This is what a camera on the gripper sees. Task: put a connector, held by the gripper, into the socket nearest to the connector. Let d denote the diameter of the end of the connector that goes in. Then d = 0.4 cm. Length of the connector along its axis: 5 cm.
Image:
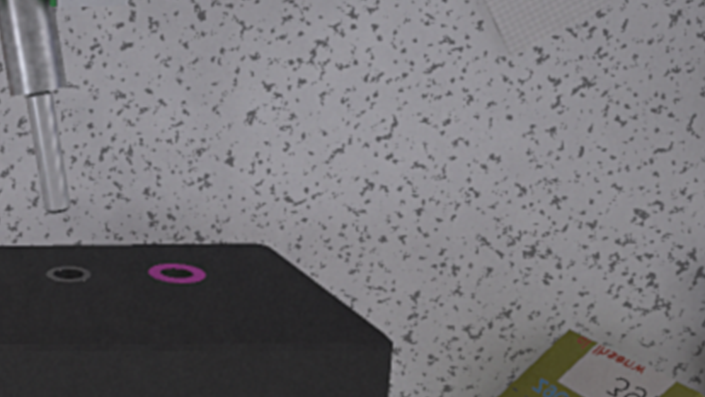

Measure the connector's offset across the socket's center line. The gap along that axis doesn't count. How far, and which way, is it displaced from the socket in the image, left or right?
1.4 mm left
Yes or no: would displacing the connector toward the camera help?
Yes
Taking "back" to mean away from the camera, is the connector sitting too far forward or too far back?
too far back
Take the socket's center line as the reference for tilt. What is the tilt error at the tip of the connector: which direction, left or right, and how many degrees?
Right, 9°
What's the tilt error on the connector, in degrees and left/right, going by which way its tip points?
9° right
